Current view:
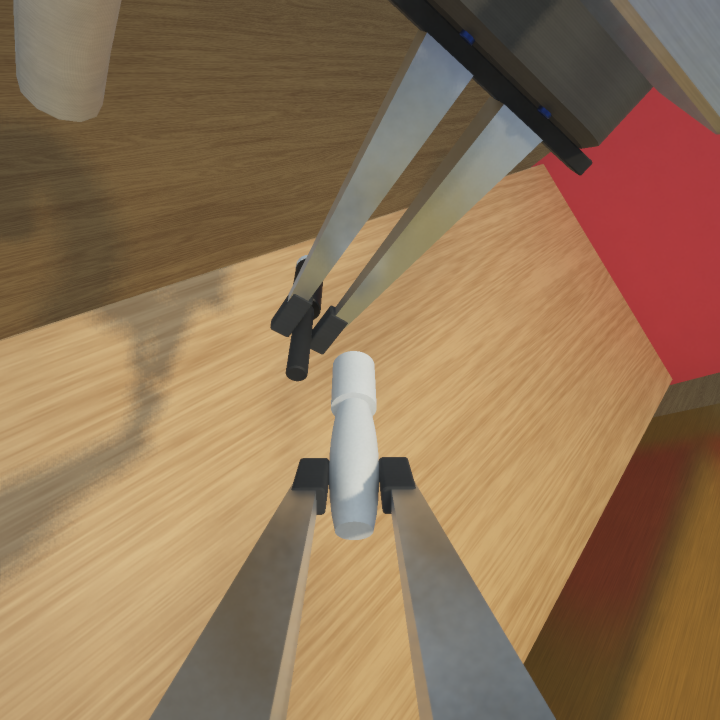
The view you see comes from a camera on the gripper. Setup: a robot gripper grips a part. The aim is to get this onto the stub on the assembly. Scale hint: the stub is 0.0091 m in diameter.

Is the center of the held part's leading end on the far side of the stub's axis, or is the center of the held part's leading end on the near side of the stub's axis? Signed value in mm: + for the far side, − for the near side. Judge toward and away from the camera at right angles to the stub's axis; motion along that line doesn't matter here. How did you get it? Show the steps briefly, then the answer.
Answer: Leading end at [353, 366], stub at [296, 374]
Gap along the axis ≈ 2.8 mm
Pushed straight on, it lands at [353, 361]
Its miss has a component of 17.0 px to the near side
Scale that way ≈ 1.77 px/mm
Offset = 17.0 / 1.77 = 9.6 mm
So: -9.6

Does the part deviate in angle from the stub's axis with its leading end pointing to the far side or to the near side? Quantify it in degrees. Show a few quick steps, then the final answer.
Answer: Leading end at [353, 366]
50 mm back along its center line: [354, 475]
If it were straight, that would be at [354, 475]
The difference has a component of 0.0 px to the far side
At about 1.79 px/mm, that's 0.0 / 1.79 = 0.0 mm
Its rear end leans asin(0.0 / 50) = 0° that way
So: 0°

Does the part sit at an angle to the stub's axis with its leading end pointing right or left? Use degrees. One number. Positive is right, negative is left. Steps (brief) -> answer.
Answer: Leading end at [353, 366]
50 mm back along its center line: [354, 475]
If it were straight, that would be at [354, 475]
The difference has a component of 0.0 px left
At about 3.15 px/mm, that's 0.0 / 3.15 = 0.0 mm
Its rear end leans asin(0.0 / 50) = 0° that way
So: 0
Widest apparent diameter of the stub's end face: 19 px
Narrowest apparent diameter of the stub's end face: 13 px
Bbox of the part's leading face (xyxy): [333, 350, 374, 380]
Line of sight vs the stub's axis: 45°
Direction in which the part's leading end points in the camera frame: [-0.01, -0.68, 0.73]
